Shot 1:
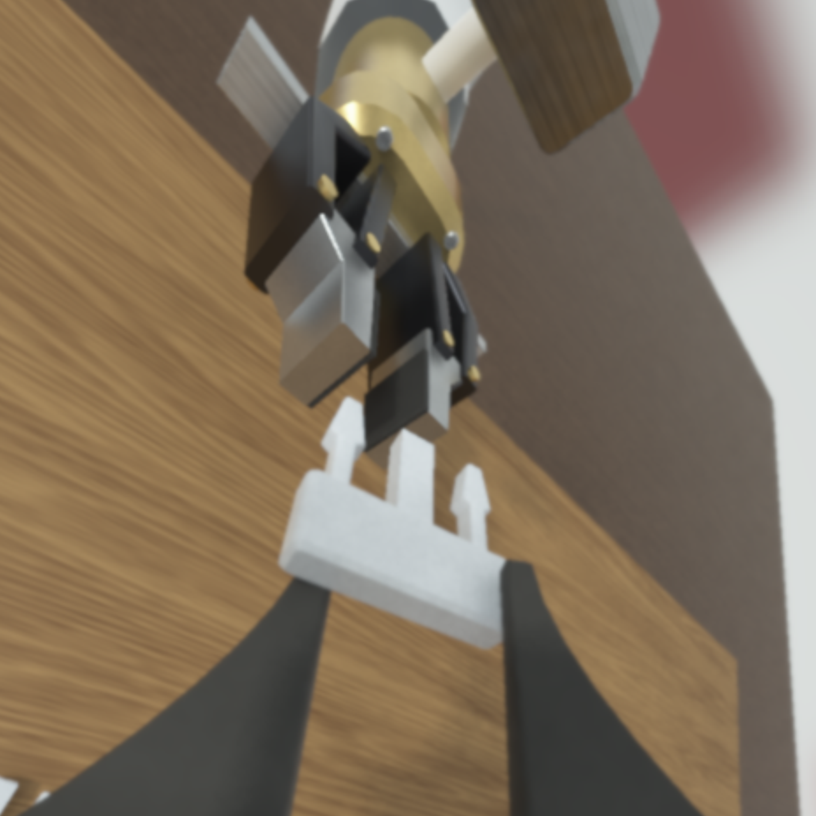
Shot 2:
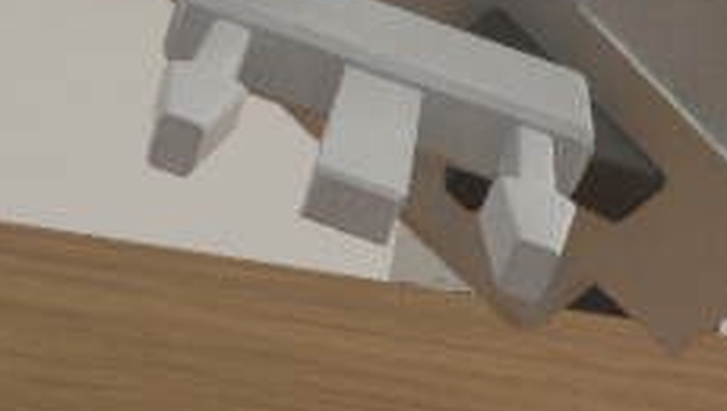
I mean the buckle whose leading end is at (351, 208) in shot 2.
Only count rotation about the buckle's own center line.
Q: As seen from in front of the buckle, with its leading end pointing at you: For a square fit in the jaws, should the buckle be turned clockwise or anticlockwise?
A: clockwise
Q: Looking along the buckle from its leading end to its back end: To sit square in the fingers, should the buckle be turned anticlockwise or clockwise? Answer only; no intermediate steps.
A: clockwise
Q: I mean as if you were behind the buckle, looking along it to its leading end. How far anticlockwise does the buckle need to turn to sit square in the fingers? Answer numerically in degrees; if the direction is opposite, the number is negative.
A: 25
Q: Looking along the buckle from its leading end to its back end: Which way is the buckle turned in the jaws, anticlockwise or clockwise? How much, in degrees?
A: 25° anticlockwise
